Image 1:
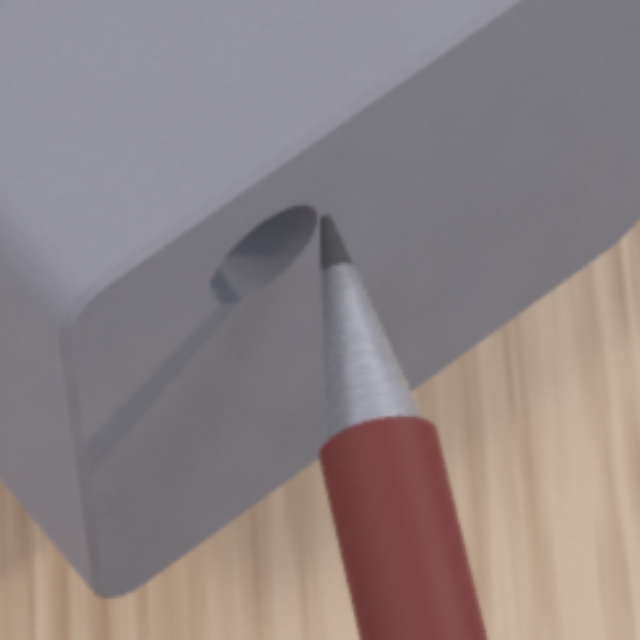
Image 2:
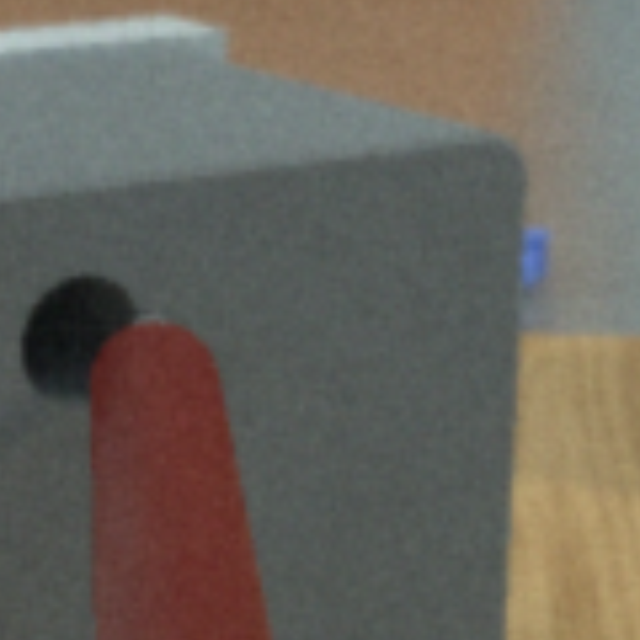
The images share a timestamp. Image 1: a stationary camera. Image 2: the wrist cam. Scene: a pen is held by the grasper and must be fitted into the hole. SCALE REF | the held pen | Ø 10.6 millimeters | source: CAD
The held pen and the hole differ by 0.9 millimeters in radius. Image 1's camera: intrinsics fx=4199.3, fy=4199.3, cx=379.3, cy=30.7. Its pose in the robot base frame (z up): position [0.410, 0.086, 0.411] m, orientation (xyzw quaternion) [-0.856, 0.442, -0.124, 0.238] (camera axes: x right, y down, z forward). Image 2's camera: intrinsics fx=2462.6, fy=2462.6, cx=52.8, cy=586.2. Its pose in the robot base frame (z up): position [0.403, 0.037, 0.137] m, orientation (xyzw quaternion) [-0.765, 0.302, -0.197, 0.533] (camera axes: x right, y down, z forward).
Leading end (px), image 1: (325, 217)
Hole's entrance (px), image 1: (263, 254)
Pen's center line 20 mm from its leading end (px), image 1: (371, 415)
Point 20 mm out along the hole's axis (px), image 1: (404, 413)
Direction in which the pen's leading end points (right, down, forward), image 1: [-0.21, -0.84, 0.51]
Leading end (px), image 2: (147, 315)
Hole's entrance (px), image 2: (82, 342)
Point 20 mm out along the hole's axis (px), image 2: (190, 396)
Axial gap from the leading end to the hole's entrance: 1.3 mm
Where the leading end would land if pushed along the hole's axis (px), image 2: (140, 312)
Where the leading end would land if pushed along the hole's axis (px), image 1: (316, 207)
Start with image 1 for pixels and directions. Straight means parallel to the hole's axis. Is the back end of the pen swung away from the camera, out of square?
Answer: No
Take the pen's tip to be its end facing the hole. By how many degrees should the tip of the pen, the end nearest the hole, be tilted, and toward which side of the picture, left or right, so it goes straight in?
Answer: 25° to the left
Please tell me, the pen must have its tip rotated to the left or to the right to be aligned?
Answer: To the left.
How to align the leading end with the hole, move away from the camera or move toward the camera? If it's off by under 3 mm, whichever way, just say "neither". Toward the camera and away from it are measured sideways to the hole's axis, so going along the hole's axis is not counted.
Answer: neither
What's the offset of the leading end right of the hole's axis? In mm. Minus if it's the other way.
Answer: 6.3
